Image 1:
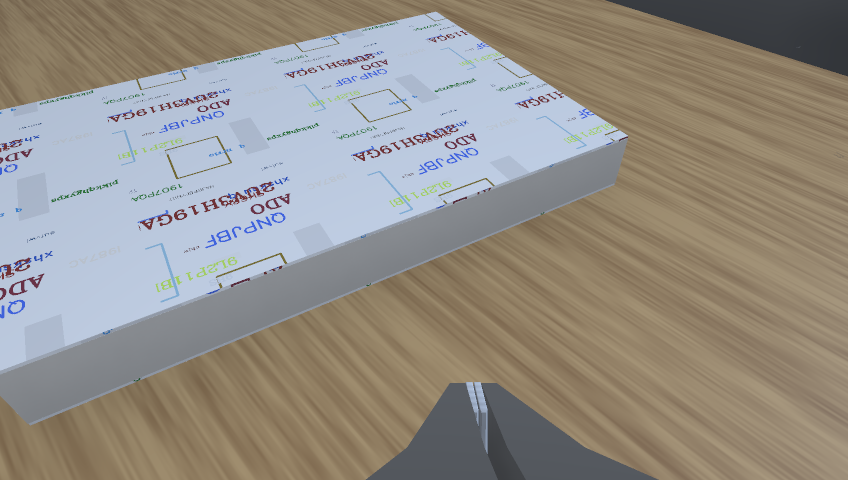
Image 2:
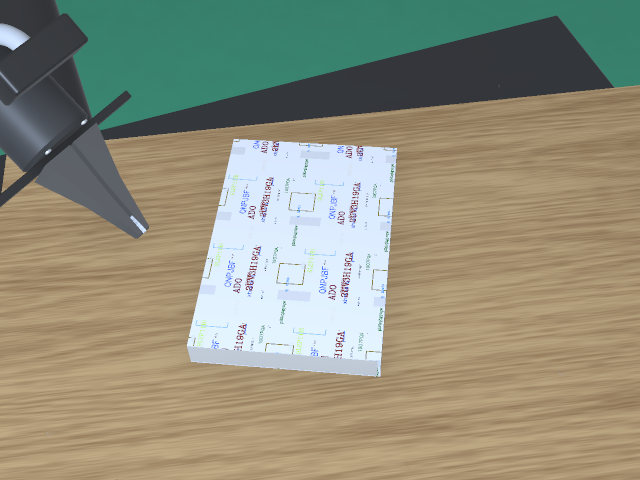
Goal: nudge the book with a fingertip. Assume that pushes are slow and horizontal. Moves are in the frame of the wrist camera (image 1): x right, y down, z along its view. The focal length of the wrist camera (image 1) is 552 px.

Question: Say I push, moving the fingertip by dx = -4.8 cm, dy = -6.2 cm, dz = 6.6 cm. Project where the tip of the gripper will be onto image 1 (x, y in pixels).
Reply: (314, 164)

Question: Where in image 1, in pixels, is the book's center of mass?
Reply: (301, 149)

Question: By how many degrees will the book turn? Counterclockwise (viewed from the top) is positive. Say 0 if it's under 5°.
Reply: 0

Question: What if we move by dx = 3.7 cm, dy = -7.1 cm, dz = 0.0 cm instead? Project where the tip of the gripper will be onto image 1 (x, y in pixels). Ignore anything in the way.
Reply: (639, 82)

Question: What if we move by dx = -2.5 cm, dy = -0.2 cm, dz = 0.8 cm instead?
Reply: (361, 384)

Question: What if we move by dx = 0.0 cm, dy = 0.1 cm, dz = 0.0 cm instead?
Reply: (472, 405)
